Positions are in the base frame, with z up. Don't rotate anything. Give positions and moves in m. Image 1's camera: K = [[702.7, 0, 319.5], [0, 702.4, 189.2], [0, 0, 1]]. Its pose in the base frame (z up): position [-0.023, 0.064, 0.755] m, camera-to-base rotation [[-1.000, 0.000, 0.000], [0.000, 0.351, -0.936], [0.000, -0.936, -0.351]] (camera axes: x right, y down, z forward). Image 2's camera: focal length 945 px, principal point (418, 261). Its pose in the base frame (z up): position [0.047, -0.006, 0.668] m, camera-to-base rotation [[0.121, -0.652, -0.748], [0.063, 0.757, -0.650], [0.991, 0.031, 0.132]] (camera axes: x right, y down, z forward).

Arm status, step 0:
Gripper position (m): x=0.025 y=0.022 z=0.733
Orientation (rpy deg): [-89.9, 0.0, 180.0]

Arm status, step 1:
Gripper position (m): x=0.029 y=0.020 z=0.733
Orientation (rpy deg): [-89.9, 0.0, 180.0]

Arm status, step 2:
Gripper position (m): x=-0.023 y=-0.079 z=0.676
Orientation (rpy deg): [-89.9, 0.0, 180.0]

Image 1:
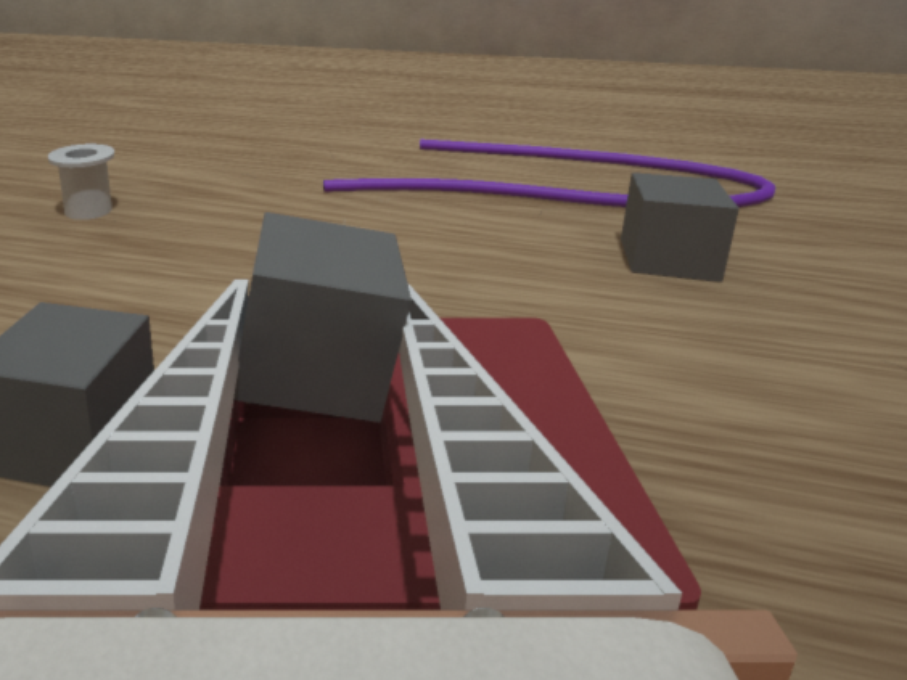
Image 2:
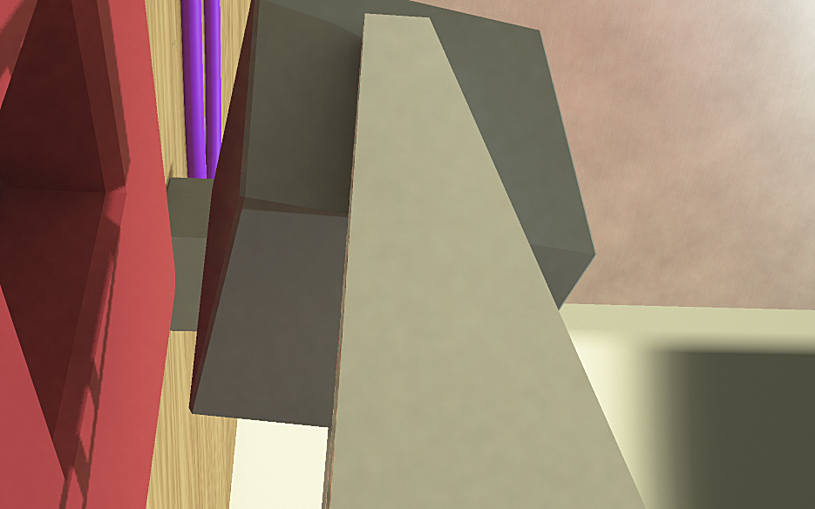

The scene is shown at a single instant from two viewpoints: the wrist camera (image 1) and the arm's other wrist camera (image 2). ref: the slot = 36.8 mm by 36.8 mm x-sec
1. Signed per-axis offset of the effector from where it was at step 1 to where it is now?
x=-0.052 y=-0.099 z=-0.057
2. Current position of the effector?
x=-0.023 y=-0.079 z=0.676
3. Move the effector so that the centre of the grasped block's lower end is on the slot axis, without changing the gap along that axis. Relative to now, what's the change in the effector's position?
x=0.000 y=0.001 z=0.000
